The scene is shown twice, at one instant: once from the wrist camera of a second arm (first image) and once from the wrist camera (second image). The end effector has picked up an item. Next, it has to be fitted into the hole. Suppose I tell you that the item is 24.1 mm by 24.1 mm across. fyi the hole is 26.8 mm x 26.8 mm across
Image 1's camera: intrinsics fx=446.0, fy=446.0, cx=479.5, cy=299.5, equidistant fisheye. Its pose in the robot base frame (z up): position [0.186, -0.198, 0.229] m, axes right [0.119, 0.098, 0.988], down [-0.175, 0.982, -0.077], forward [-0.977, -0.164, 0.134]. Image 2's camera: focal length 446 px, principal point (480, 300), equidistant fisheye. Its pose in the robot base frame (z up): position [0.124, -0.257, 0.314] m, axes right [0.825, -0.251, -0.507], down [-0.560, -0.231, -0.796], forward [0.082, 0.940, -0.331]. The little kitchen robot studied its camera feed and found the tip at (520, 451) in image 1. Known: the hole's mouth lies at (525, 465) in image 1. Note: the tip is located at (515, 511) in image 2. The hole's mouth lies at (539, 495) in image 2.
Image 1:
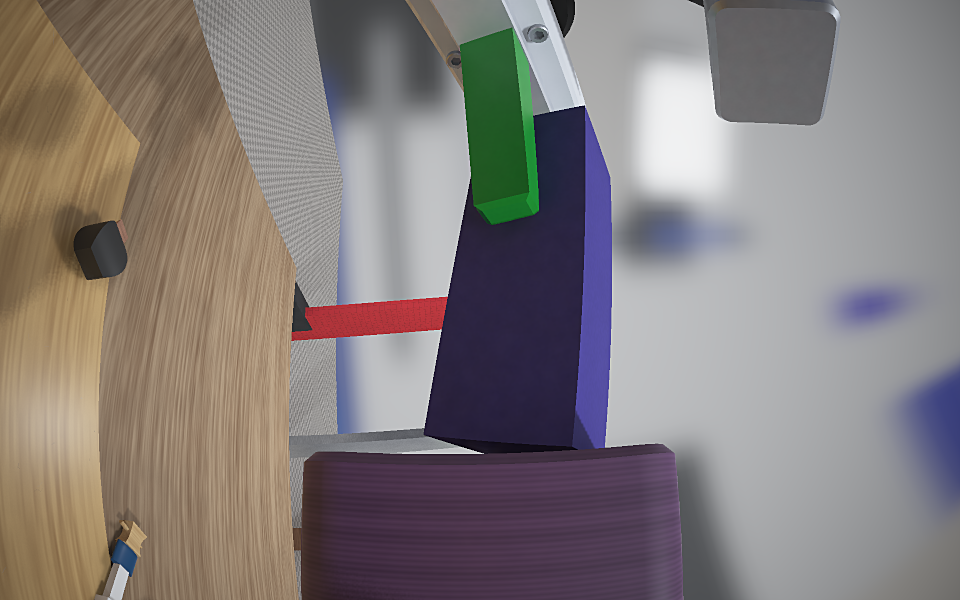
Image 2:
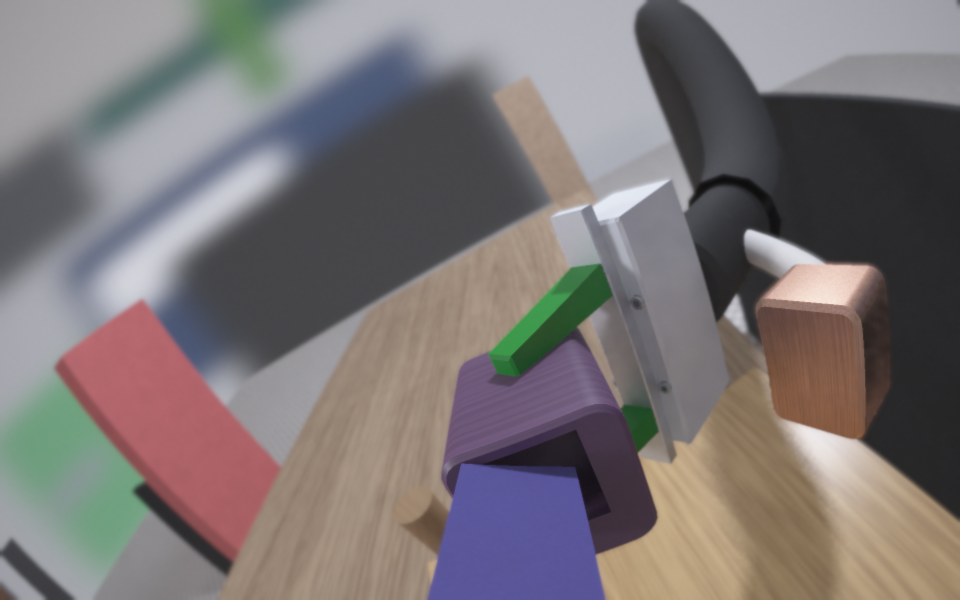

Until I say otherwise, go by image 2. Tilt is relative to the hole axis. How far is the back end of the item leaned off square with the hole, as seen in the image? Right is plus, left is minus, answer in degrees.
-2°

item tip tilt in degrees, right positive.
2

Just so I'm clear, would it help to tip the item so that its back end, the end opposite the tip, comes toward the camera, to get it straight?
No

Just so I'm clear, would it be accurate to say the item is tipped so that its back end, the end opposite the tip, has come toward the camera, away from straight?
Yes

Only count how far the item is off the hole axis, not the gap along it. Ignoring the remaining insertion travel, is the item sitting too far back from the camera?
Yes.

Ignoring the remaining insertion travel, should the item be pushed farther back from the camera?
No.

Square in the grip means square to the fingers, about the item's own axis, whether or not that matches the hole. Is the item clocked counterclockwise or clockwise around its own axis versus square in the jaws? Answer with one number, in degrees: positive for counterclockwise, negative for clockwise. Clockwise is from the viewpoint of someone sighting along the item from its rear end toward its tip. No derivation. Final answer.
-3

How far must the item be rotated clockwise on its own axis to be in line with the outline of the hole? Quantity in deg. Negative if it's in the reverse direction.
-25

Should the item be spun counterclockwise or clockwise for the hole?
Counterclockwise

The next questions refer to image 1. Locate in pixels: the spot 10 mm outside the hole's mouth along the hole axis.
(522, 404)

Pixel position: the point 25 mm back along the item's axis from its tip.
(535, 316)

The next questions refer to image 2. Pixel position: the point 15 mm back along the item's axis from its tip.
(515, 554)

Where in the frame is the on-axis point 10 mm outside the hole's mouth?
(542, 525)

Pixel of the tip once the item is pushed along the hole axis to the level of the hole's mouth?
(515, 503)

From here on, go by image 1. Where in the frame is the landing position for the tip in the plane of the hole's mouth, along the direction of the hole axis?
(521, 468)

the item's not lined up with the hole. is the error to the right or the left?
to the left
